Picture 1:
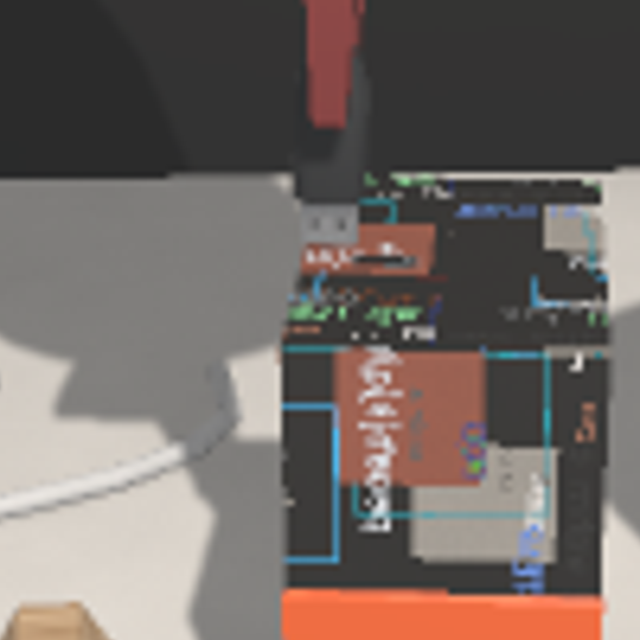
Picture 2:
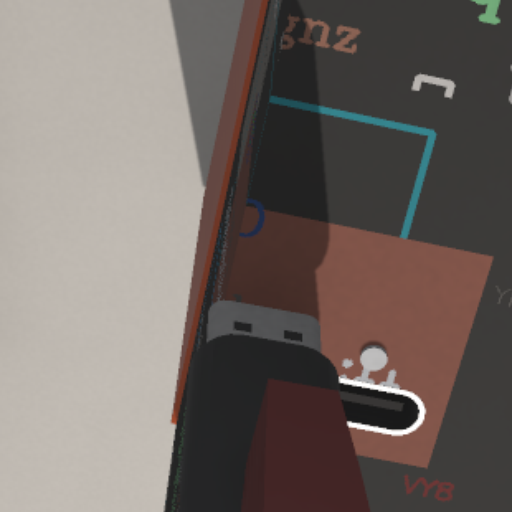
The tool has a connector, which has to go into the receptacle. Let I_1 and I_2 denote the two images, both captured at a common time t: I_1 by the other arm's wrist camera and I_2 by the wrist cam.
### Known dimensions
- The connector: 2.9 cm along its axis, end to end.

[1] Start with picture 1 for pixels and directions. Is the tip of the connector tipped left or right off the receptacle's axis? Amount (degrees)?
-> left, 2°

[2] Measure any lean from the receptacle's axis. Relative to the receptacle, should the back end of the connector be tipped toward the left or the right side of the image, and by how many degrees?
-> Toward the left side, 2 degrees

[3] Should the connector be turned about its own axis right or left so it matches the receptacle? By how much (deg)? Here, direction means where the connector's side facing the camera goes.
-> 0°

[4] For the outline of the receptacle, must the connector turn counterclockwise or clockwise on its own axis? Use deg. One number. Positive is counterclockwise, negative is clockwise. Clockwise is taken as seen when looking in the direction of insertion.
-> 0

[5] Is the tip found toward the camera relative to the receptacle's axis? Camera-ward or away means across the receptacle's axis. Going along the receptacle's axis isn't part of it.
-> no

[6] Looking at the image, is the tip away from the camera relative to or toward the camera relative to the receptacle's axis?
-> away

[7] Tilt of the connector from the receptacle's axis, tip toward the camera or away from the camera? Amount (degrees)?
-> away, 2°
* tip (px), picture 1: (328, 242)
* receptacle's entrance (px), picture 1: (385, 261)
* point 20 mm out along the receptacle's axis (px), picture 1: (384, 125)
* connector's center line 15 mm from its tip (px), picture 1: (330, 143)
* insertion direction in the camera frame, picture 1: [-0.01, 0.89, 0.45]
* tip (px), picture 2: (264, 319)
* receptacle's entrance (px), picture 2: (360, 405)
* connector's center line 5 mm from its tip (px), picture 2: (263, 359)
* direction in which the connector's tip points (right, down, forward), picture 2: [-0.02, -0.60, 0.80]
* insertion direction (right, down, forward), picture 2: [0.01, -0.56, 0.83]
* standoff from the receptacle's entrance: 0.3 mm
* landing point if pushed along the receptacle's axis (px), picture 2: (264, 317)
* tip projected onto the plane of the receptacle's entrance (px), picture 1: (328, 244)
